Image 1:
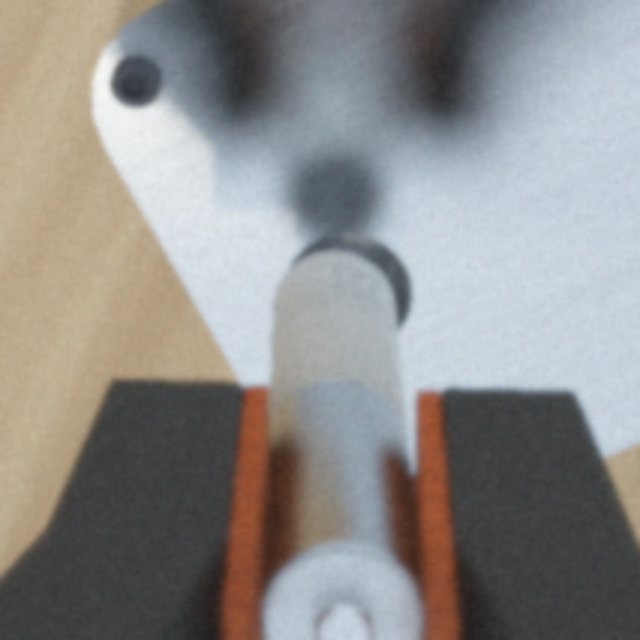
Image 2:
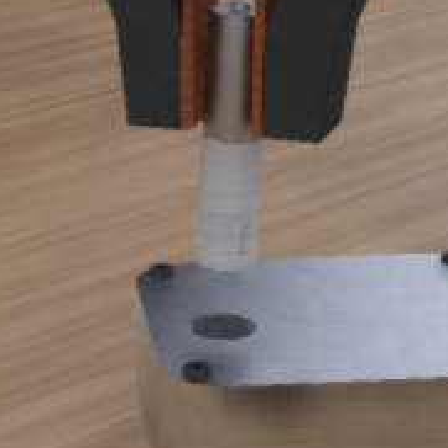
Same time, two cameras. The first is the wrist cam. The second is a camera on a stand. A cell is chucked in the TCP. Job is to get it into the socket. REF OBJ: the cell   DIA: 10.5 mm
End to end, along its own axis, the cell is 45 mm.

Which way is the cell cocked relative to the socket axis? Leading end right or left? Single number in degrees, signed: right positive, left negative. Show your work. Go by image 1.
Leading end at (333, 306)
30 mm back along its center line: (339, 499)
If it were straight, that would be at (331, 516)
The difference has a component of 8.1 px right
At about 14.26 px/mm, that's 8.1 / 14.26 = 0.6 mm
Its rear end leans asin(0.6 / 30) = 1° that way, so its leading end points left
Answer: -1
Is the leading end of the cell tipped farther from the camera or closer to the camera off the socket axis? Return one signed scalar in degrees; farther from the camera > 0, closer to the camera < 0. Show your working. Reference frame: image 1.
Leading end at (333, 306)
30 mm back along its center line: (339, 499)
If it were straight, that would be at (331, 516)
The difference has a component of 17.4 px closer to the camera
At about 12.7 px/mm, that's 17.4 / 12.7 = 1.4 mm
Its rear end leans asin(1.4 / 30) = 3° that way, so its leading end points farther from the camera
Answer: 3
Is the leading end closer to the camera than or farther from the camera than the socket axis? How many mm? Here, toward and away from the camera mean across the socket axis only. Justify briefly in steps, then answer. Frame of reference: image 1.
Image 1: leading end at (333, 306), socket at (347, 294)
Image 2: leading end at (225, 262), socket at (222, 326)
Let g be the gap along the axis, d the offset away from image 1's camera, and s the offset to the right in image 1
s ≈ -1.3 mm
In image 1 it looks 1.0 mm out along the axis: 0.47 g + 0.88 d + 0.01 s = 1.0
In image 2 it looks 11.2 mm out along the axis: 0.92 g - 0.37 d - 0.12 s = 11.2
Solving: g = 10.3 mm, d = -4.3 mm
Answer: 4.3 mm closer
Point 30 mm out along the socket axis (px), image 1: (348, 485)
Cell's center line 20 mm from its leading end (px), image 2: (232, 151)
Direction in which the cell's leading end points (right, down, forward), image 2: [-0.02, 0.90, 0.43]
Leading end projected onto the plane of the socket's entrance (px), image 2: (223, 317)
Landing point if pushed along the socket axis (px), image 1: (333, 250)
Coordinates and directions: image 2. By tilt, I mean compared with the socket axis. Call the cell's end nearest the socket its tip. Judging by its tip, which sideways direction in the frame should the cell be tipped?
Right
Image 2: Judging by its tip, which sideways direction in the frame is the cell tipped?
Left
